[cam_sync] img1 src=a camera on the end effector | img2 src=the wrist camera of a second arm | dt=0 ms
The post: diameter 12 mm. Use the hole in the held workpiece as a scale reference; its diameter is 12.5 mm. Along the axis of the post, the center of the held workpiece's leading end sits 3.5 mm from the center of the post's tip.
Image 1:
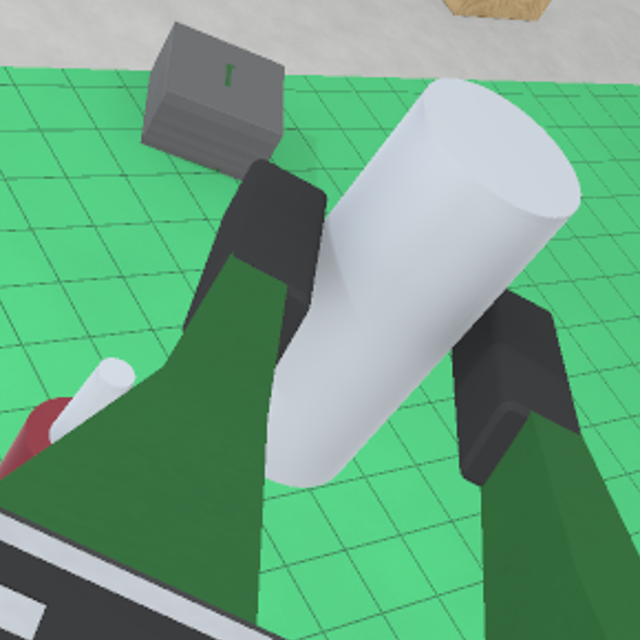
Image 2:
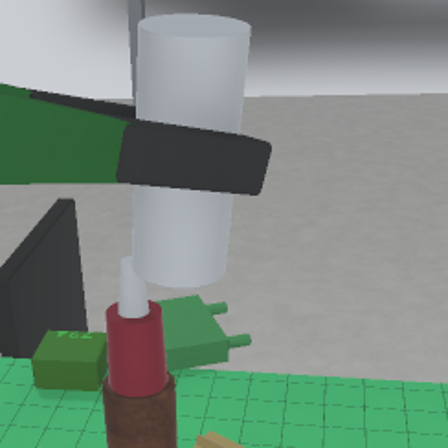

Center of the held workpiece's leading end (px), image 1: (274,420)
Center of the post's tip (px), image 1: (117,372)
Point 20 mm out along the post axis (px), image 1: (199,226)
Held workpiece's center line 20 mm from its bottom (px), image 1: (388,284)
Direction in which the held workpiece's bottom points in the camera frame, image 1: [-0.56, 0.64, 0.53]
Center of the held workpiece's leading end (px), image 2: (178,267)
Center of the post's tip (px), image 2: (130,259)
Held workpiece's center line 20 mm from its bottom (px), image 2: (186,148)
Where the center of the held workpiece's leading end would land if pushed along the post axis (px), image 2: (178,286)
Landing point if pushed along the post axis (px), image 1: (259,442)
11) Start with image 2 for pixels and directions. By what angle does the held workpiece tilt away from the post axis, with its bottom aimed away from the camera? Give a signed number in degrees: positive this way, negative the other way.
3
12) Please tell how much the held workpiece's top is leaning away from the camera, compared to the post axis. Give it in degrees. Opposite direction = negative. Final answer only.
-3
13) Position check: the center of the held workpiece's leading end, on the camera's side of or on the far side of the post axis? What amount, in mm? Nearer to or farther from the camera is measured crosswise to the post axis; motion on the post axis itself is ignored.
12.5 mm to the camera's side
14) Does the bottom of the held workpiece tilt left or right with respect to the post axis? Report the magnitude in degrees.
5 degrees left
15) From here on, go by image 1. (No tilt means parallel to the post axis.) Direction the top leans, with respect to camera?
Away from the camera.
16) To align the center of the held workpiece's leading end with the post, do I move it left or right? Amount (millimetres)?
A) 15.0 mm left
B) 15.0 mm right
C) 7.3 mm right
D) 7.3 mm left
A
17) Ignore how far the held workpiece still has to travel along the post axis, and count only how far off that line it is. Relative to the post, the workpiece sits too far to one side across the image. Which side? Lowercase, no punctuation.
right
